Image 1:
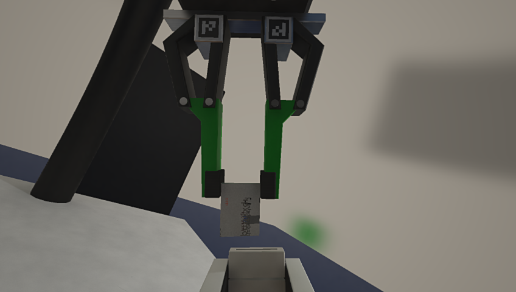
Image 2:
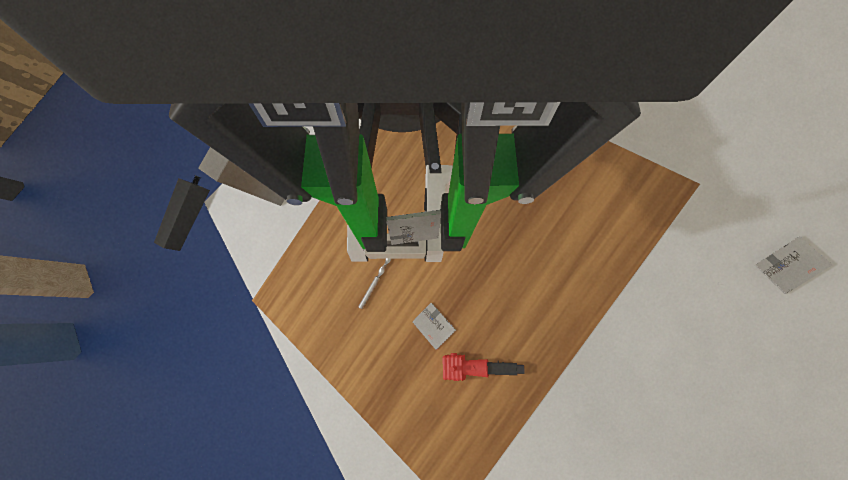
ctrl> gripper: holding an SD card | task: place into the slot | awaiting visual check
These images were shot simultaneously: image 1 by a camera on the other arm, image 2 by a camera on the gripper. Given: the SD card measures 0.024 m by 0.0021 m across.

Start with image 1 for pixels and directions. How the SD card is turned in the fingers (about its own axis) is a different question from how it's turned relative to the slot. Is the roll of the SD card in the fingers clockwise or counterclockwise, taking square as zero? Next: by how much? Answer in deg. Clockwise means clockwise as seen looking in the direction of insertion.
8° counterclockwise
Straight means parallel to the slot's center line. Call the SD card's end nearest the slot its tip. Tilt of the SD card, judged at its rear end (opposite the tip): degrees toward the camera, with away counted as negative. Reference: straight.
10°
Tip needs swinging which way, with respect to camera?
Toward the camera.
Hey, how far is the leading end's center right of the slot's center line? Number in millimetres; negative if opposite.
-10.3
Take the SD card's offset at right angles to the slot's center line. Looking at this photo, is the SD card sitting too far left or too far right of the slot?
It's sitting too far left.
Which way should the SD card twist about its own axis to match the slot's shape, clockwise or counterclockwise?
clockwise
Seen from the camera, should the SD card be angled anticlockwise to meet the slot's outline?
No
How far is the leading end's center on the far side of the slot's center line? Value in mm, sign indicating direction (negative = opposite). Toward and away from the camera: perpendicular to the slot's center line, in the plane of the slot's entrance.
-0.3
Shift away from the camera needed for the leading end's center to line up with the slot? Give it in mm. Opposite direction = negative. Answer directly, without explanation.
0.3
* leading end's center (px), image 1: (239, 235)
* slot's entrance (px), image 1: (256, 249)
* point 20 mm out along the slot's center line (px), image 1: (256, 214)
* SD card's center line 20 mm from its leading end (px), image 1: (240, 202)
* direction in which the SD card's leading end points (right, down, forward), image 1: [-0.02, 1.00, -0.05]
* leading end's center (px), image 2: (414, 239)
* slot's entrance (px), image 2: (395, 243)
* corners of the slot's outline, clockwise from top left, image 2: (371, 240), (418, 240), (418, 246), (371, 246)
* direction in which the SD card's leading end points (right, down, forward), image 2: [-0.01, 0.33, 0.94]
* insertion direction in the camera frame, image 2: [-0.03, 0.16, 0.99]
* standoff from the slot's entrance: 7.9 mm
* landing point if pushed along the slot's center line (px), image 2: (414, 242)
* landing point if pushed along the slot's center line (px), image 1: (239, 249)
